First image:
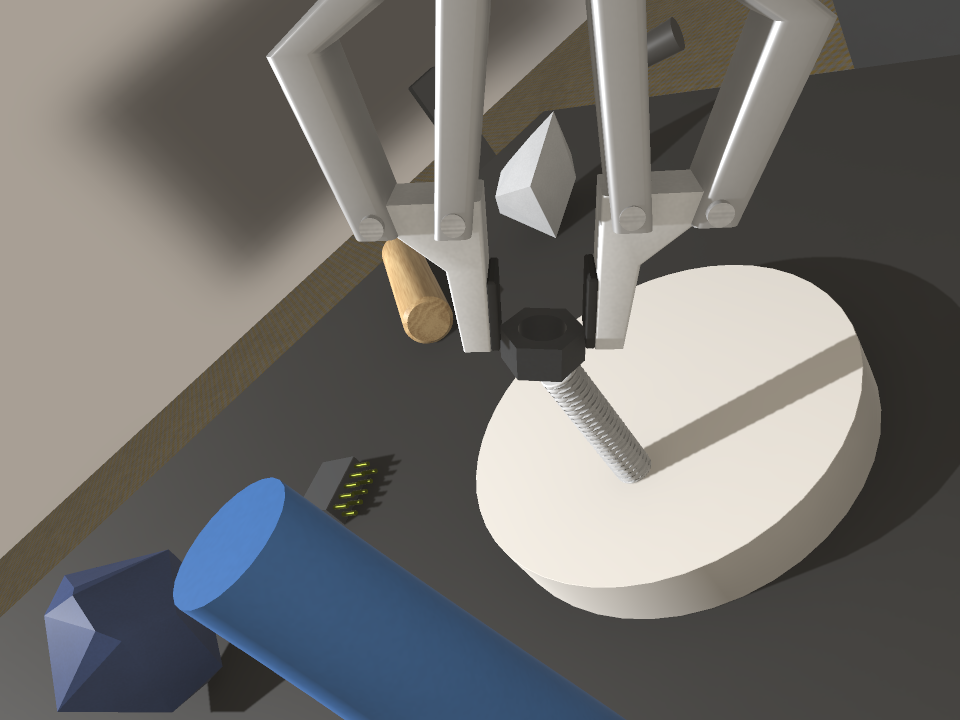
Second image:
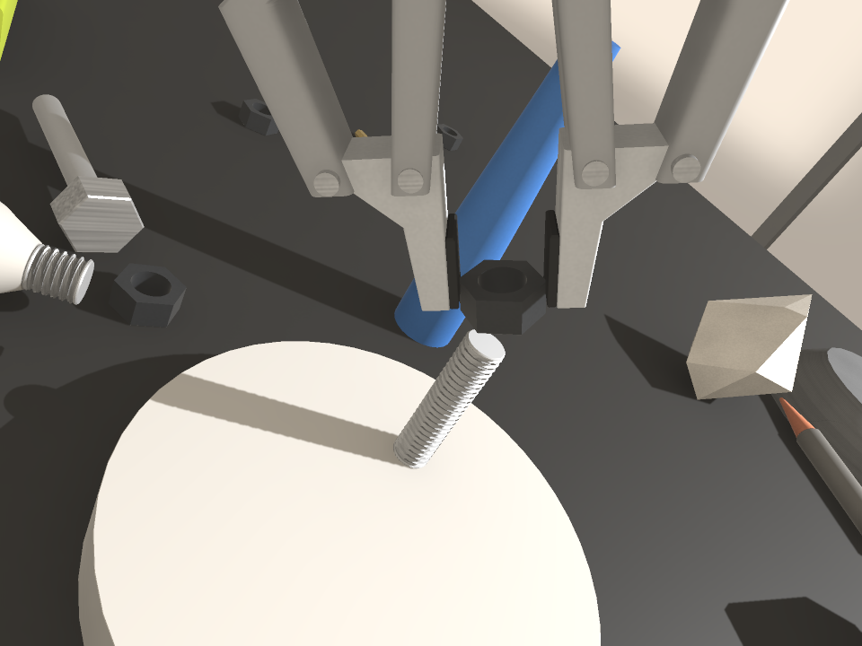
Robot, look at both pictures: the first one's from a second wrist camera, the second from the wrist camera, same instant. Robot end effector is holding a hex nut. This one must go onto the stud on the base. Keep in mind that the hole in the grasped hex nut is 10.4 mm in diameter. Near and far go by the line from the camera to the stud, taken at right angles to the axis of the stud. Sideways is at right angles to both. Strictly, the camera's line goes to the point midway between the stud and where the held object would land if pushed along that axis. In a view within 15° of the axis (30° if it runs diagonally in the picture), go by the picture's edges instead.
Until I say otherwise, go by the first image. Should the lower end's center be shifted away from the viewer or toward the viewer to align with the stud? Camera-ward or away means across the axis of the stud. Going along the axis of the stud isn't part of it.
away
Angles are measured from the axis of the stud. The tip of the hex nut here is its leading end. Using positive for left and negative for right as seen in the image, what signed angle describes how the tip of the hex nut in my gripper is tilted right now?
30°
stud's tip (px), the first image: [558, 370]
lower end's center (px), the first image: [542, 359]
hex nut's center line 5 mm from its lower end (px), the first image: [542, 341]
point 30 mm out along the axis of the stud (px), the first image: [484, 275]
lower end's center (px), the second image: [502, 312]
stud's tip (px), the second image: [486, 343]
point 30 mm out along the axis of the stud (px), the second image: [562, 234]
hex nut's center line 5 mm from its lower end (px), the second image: [502, 293]
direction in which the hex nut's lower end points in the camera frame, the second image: [0.07, 0.81, 0.58]
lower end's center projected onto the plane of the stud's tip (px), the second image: [487, 335]
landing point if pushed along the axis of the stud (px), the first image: [558, 379]
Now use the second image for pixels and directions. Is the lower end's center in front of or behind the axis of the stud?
behind
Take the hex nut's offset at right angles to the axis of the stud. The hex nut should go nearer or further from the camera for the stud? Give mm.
Nearer, 3.2 mm.
